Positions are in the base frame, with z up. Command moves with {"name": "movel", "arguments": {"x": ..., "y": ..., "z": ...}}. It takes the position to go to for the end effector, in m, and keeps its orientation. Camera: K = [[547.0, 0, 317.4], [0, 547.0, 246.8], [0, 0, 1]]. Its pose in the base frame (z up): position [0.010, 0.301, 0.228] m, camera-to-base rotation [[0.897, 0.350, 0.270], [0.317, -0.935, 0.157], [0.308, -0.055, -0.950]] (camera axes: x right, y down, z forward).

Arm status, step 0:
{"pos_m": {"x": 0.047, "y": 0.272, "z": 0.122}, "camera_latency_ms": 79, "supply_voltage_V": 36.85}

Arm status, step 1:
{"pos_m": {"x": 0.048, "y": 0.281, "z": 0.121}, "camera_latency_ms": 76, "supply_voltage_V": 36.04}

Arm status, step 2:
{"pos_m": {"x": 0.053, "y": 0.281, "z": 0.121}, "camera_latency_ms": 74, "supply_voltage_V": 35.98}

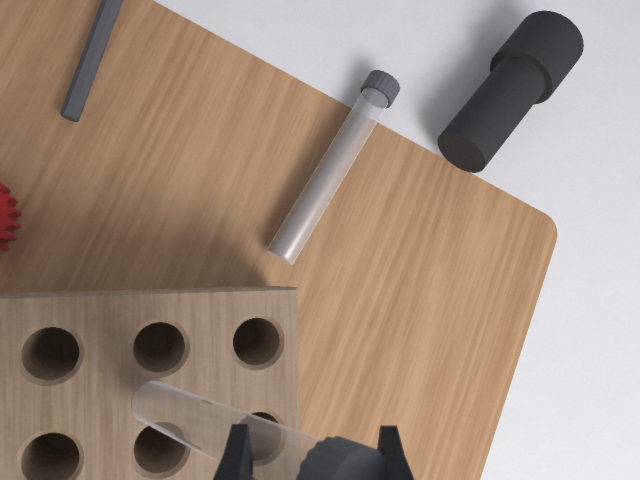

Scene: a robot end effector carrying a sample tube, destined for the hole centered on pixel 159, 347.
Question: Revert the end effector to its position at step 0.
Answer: {"name": "movel", "arguments": {"x": 0.047, "y": 0.272, "z": 0.122}}
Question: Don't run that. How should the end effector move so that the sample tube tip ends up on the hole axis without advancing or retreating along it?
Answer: {"name": "movel", "arguments": {"x": 0.051, "y": 0.296, "z": 0.121}}
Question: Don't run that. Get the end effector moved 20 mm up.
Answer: {"name": "movel", "arguments": {"x": 0.053, "y": 0.281, "z": 0.141}}
